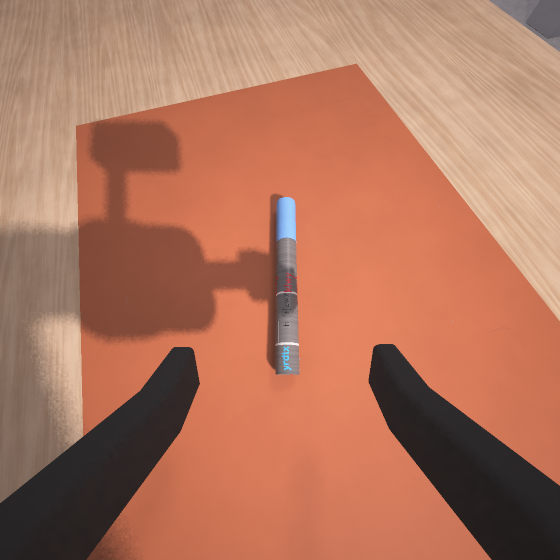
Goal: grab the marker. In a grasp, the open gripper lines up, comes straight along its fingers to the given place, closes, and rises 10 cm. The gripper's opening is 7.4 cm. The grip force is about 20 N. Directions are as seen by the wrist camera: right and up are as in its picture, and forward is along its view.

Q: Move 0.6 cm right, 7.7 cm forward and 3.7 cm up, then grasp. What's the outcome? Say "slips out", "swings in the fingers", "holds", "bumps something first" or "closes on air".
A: holds

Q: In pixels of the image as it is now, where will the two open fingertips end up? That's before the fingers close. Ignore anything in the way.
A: [239, 281] and [340, 279]

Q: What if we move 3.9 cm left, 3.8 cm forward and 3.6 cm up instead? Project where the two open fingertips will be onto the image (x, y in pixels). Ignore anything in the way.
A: [150, 281] and [278, 279]

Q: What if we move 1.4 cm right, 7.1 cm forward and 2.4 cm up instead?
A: [249, 298] and [353, 296]

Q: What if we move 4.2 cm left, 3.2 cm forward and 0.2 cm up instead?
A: [140, 343] and [273, 341]

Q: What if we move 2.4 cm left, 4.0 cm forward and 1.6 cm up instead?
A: [179, 316] and [305, 314]
